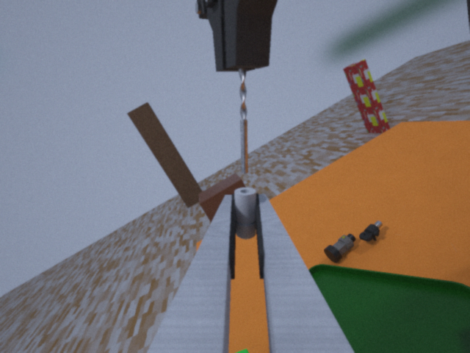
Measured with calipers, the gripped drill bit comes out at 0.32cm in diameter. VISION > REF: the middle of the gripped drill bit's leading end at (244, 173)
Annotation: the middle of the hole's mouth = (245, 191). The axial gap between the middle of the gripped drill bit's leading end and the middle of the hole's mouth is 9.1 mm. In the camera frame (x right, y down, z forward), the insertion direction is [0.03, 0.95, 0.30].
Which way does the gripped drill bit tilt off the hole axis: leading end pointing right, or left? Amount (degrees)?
0 degrees
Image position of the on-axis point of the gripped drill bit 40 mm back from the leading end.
(242, 81)
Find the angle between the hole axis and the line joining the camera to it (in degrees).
69 degrees
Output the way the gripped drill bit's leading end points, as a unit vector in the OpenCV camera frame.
[0.03, 0.95, 0.30]
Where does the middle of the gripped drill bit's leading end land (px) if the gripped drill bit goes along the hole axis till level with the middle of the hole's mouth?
(245, 191)
